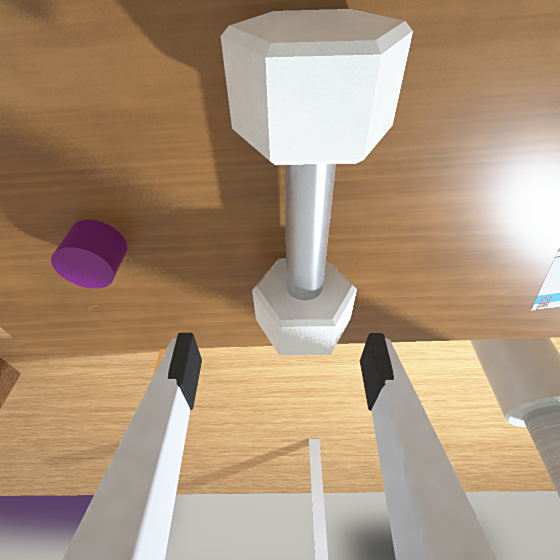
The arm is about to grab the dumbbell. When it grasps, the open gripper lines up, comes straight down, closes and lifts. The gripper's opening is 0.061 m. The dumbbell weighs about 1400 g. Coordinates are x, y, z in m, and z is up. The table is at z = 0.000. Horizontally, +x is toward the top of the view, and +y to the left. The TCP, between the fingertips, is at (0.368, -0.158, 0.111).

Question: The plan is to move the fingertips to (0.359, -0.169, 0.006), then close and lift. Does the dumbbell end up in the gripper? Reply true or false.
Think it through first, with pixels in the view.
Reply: Open fingertips: (249, 203) and (350, 204)
Their height above the table: 0.006 m
Way in: clear.
The fingers overlap it by 0.036 m from their tips.
Width at the pads: 0.022 m
Once gripped, the pads press on it head-on.
Weight: about 1400 g
Center of mass: (307, 225), 0.003 m horizontally from the middle of where it's gripped
The pads can hold that.
Answer: true

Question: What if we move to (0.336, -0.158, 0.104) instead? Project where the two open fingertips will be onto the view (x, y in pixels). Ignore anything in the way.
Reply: (213, 370) and (348, 370)

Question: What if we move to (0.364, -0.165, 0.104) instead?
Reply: (221, 335) and (377, 336)

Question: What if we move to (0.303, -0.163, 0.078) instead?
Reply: (236, 357) and (342, 357)

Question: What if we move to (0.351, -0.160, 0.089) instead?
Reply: (219, 324) and (354, 324)
